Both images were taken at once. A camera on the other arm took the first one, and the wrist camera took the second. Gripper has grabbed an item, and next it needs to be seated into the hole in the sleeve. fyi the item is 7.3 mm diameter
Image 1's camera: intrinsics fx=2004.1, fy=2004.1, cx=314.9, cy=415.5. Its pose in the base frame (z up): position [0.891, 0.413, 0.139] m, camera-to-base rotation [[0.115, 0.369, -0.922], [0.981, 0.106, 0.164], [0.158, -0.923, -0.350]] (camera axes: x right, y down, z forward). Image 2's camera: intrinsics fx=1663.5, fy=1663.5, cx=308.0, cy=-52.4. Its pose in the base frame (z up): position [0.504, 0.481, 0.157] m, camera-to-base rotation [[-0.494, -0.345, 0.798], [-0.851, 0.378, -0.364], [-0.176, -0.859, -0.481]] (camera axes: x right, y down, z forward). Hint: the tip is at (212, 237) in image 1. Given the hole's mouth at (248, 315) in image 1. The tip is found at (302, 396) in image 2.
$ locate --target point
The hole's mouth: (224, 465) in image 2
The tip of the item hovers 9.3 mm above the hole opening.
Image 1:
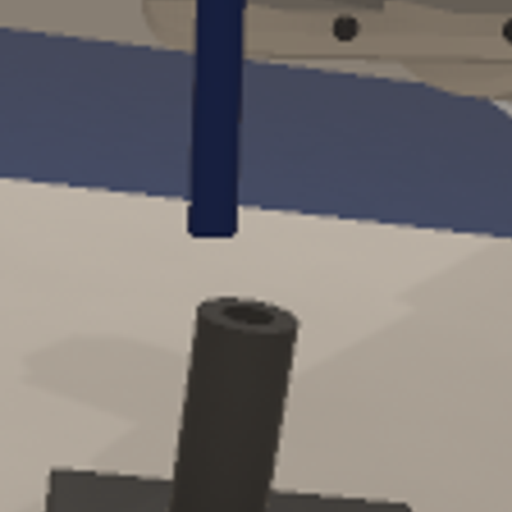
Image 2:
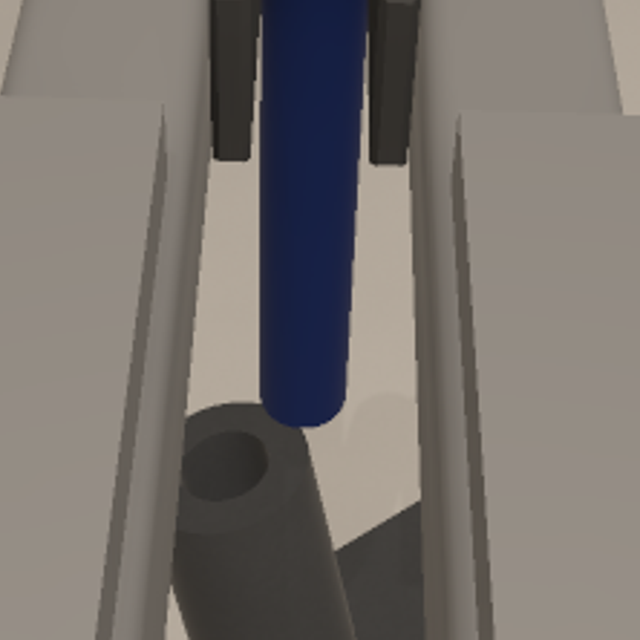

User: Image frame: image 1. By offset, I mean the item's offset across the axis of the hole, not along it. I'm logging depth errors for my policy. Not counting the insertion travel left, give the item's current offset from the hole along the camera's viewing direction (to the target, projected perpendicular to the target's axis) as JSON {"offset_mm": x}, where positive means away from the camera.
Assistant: {"offset_mm": 6}
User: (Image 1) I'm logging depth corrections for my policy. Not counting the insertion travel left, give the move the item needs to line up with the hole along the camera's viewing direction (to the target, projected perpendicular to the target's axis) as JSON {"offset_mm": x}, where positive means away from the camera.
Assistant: {"offset_mm": -6}
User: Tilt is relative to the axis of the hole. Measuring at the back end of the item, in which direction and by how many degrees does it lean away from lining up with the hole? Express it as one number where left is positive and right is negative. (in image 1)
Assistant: +6°
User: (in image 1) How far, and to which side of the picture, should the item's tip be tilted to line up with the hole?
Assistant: 6° to the left
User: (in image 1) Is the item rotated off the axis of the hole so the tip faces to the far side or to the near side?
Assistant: Near side
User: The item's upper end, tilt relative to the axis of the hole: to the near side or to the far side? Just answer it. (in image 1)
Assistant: Far side
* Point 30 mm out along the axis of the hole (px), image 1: (278, 118)
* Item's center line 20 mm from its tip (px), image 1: (217, 101)
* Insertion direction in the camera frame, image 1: [-0.16, 0.92, 0.35]
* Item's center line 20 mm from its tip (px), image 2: (307, 238)
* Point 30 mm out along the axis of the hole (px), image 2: (149, 200)
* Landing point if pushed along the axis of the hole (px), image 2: (321, 474)
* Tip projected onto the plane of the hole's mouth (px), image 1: (203, 296)
